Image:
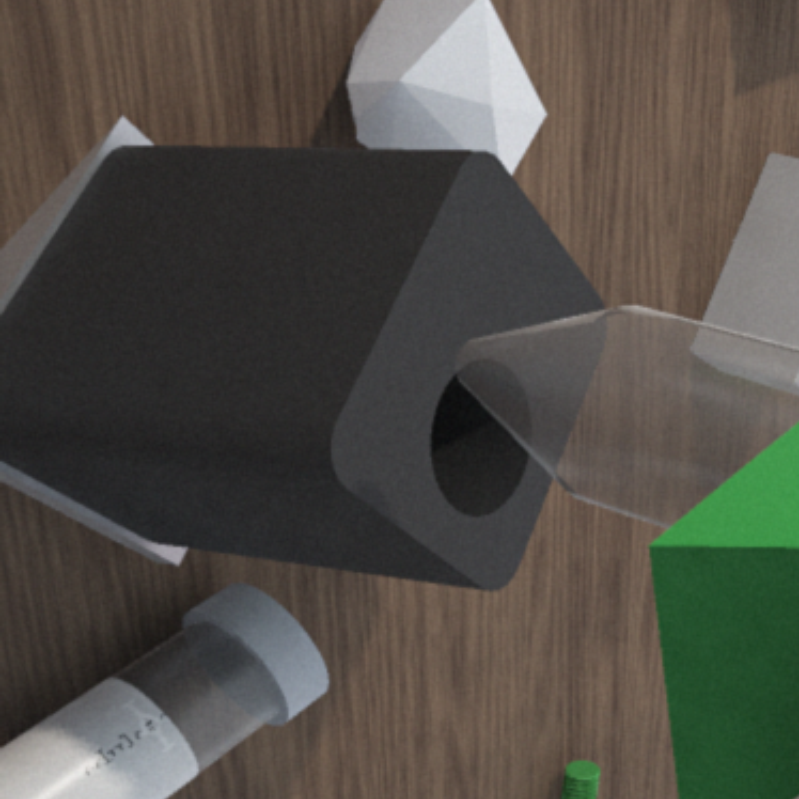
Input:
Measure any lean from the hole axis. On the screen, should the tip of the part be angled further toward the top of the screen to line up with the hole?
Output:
No

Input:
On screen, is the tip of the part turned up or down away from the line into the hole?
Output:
up

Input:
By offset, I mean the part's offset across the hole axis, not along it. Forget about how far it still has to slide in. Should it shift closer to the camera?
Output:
No

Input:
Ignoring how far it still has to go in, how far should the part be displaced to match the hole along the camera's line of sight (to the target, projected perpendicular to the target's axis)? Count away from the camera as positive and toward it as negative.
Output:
+30.8 mm

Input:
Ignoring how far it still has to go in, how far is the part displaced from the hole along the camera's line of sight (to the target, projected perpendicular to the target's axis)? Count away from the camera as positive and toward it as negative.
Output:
-30.8 mm

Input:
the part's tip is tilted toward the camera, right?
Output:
no

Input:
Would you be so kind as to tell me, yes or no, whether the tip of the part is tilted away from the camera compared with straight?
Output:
Yes

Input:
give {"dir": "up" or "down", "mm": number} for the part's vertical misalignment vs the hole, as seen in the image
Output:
{"dir": "up", "mm": 9.4}

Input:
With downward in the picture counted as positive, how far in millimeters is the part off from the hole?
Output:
-9.4 mm

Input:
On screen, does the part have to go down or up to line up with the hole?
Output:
Down
